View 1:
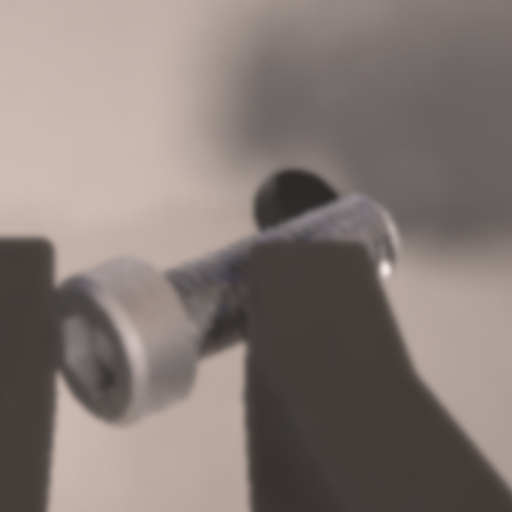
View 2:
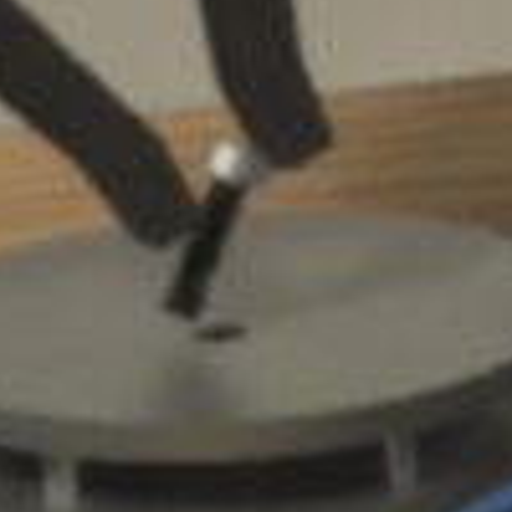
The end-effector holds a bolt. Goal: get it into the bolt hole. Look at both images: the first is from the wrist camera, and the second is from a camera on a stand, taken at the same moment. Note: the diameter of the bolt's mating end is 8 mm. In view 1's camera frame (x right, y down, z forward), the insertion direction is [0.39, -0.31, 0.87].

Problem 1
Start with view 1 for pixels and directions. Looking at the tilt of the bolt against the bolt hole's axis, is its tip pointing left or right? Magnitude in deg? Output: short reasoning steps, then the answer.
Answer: Tip at [369, 237]
30 mm back along its center line: [93, 353]
If it were straight, that would be at [250, 391]
The difference has a component of 177.6 px left
At about 12.63 px/mm, that's 177.6 / 12.63 = 14.1 mm
Its back end leans asin(14.1 / 30) = 28° that way, so its tip points right
Answer: right, 28°

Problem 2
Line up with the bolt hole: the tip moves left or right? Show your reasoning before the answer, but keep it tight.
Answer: Tip at [369, 237], bolt hole at [298, 215]
Gap along the axis ≈ 4.0 mm
Pushed straight in, it lands at [382, 220]
Its miss has a component of 84.1 px right
Scale that way ≈ 10.92 px/mm
Offset = 84.1 / 10.92 = 7.7 mm
Answer: left

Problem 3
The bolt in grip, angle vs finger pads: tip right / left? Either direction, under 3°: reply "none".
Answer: right
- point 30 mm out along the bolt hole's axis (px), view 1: [172, 357]
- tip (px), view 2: [175, 320]
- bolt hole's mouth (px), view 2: [219, 333]
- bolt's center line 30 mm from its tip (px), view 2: [243, 148]
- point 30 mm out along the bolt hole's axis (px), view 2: [208, 158]
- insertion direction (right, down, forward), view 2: [0.01, 0.96, 0.29]
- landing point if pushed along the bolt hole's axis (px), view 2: [177, 343]

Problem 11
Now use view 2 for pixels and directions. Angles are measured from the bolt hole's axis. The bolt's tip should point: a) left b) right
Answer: b

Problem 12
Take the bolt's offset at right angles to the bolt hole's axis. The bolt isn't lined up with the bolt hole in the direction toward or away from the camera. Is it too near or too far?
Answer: Too near

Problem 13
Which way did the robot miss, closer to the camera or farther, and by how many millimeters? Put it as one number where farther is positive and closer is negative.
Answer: -3.5 mm
